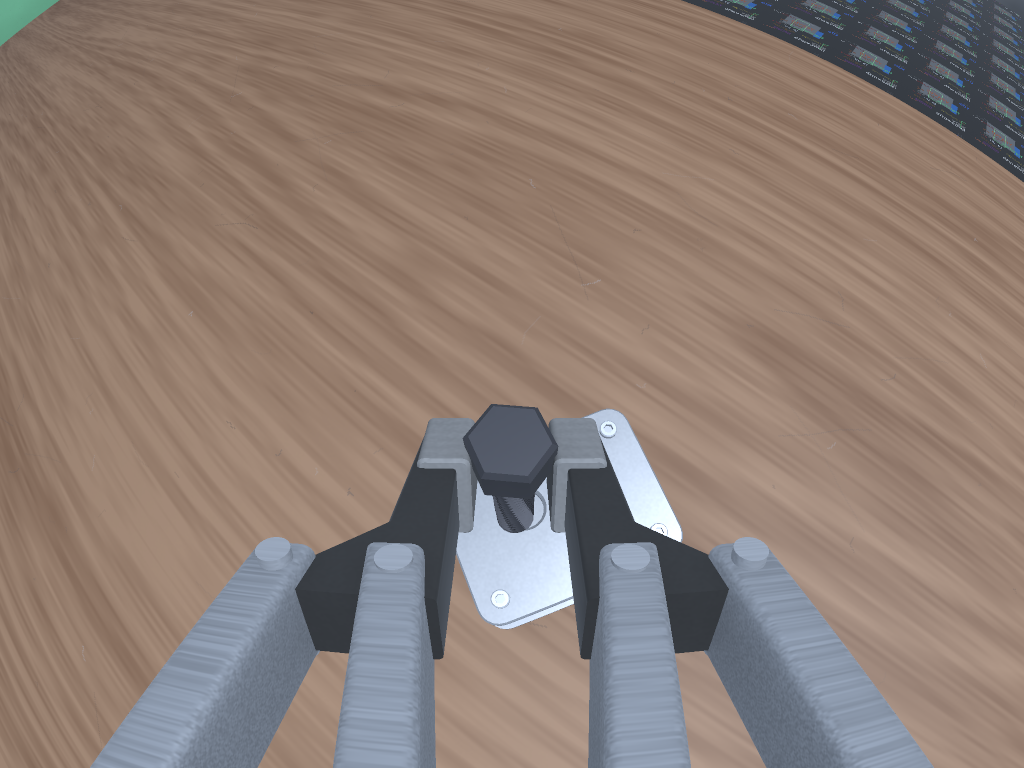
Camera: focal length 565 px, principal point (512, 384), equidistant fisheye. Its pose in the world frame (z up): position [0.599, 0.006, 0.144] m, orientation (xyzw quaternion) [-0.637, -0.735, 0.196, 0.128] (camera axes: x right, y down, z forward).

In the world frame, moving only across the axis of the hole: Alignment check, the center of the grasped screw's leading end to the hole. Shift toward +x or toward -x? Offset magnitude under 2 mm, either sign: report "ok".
-x
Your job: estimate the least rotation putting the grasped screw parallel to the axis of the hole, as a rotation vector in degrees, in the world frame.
[2, 4, 0]
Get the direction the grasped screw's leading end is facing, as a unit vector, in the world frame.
[0.07, -0.03, -1.00]
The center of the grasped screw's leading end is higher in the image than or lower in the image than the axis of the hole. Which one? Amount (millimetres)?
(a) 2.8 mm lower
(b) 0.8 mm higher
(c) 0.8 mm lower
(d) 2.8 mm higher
a
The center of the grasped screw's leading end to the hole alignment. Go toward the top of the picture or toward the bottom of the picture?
Up
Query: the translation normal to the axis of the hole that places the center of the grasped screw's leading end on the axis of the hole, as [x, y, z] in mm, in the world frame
[-3.0, 1.1, 0.0]
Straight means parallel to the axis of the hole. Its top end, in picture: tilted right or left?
right
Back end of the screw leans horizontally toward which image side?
Right
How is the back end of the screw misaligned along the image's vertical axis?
Tilted up
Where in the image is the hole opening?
(523, 508)
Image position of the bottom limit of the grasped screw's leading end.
(515, 533)
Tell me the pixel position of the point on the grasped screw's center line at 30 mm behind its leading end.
(511, 461)
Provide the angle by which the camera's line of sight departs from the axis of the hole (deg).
14°
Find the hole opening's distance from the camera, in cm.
12.5 cm
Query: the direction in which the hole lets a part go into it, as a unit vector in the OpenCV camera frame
[0.06, 0.45, 0.89]
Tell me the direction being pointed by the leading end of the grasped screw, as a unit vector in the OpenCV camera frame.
[0.03, 0.51, 0.86]
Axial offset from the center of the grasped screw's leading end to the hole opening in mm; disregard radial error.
Unclear when looking along the axis: probably 3 to 16 mm. A side view would help.
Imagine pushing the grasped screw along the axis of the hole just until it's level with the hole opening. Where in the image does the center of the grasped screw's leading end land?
(516, 520)
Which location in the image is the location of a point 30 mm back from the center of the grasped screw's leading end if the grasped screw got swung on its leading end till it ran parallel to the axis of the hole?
(504, 472)
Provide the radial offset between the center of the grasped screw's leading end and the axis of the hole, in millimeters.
3.2 mm
